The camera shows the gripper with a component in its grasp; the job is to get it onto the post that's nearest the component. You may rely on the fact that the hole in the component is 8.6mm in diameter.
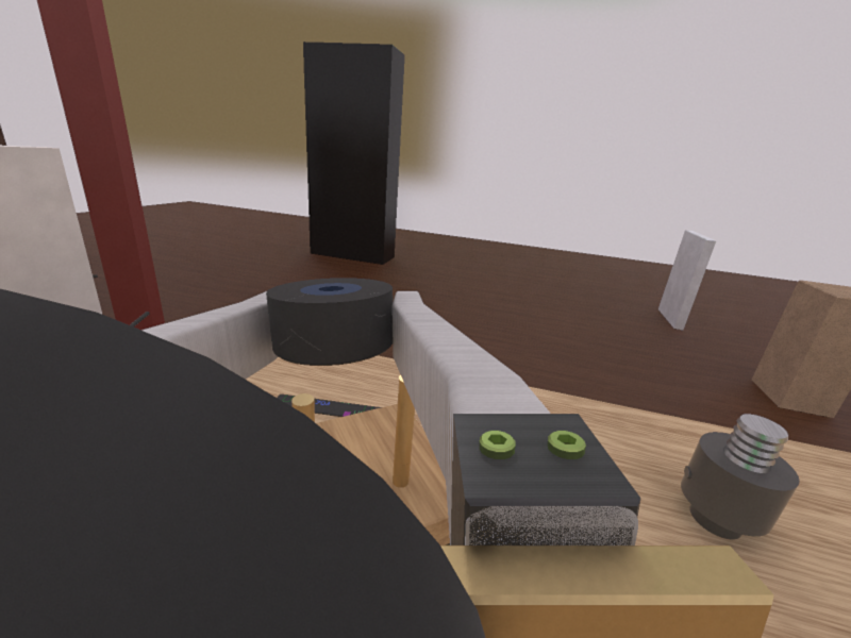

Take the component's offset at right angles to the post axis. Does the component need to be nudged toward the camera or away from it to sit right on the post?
Away from it
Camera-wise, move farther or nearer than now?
Farther
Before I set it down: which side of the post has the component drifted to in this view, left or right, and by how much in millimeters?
Right, 12 millimeters
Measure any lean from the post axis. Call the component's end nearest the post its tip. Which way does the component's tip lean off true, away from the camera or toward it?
Toward
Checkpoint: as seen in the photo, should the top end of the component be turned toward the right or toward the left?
right
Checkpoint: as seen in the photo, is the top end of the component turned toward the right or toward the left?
left
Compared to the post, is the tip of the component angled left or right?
Right.
